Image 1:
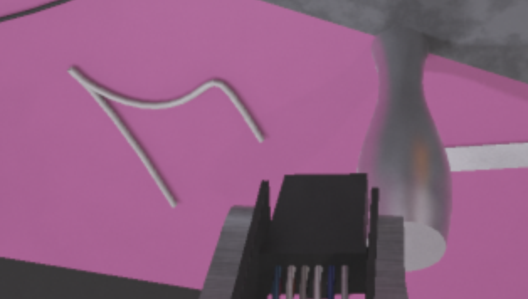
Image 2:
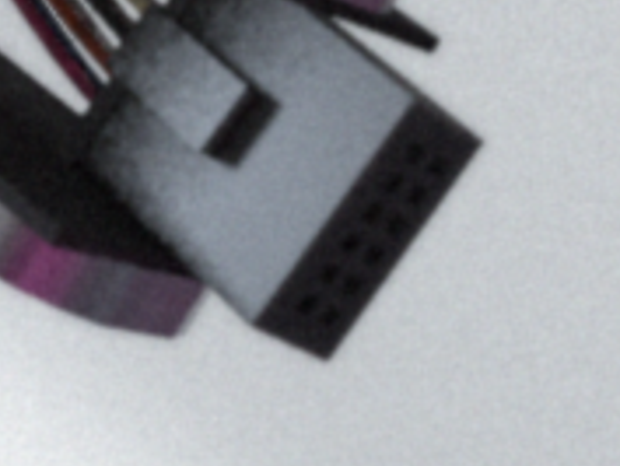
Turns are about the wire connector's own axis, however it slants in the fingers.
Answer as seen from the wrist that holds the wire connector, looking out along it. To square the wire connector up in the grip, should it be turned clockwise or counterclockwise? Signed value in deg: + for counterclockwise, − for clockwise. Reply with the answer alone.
-5
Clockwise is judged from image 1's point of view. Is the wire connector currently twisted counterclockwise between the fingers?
yes
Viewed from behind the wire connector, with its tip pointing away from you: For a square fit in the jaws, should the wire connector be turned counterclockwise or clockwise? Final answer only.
clockwise
